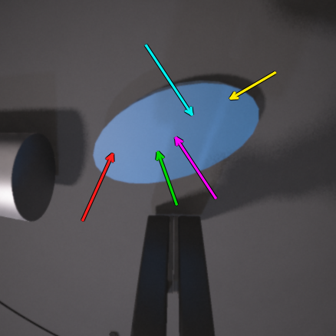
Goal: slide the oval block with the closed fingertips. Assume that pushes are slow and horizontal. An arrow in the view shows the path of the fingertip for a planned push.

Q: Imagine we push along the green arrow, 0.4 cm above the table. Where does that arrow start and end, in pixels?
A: From (176, 204) to (158, 152)

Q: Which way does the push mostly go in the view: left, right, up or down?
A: up

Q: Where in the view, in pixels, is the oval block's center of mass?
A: (173, 131)

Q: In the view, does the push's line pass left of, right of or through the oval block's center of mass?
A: Left of it

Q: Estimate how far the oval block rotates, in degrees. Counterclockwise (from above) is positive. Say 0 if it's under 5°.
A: -19
